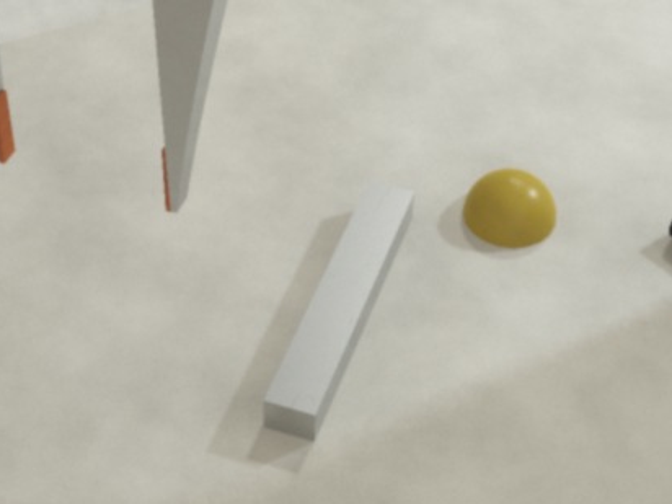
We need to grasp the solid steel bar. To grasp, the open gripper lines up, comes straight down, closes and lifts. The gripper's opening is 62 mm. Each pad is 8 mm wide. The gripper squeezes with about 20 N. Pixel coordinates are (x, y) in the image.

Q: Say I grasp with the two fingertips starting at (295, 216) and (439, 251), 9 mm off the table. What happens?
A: It's held firmly, and lifts cleanly.
